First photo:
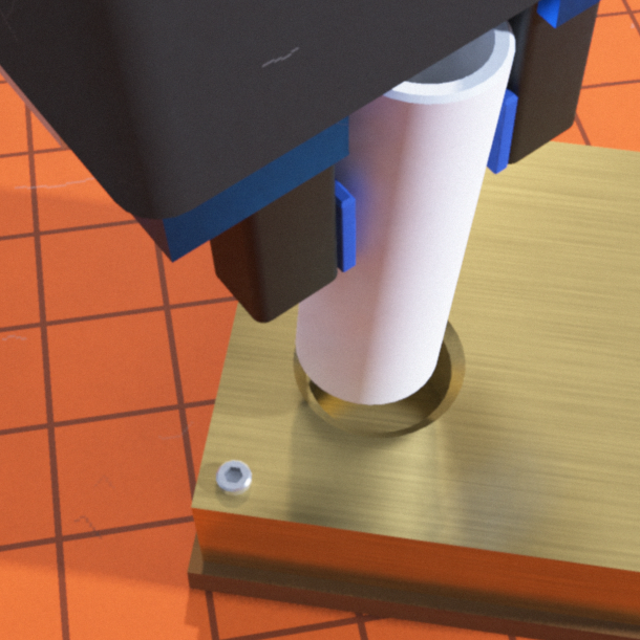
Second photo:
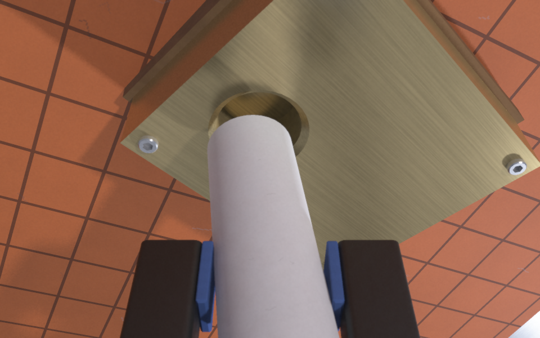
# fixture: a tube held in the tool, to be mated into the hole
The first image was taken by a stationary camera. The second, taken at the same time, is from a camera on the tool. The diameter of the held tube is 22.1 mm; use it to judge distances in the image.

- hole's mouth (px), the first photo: (379, 361)
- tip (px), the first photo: (366, 343)
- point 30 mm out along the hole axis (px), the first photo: (385, 253)
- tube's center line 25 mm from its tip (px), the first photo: (384, 241)
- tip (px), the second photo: (249, 149)
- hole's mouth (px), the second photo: (258, 132)
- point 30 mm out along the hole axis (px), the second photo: (260, 214)
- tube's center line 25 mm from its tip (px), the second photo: (260, 220)
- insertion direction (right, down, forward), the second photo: [-0.03, -0.68, 0.73]
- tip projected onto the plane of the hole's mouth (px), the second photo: (249, 131)
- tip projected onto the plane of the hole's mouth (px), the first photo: (365, 367)
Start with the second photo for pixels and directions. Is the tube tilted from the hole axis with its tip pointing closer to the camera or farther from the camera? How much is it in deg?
0°
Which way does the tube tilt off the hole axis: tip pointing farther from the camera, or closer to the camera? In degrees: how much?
0°
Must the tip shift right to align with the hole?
yes
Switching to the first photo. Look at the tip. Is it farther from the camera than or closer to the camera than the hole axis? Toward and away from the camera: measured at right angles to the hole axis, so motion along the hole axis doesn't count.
closer
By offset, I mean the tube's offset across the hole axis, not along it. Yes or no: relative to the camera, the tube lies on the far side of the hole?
No
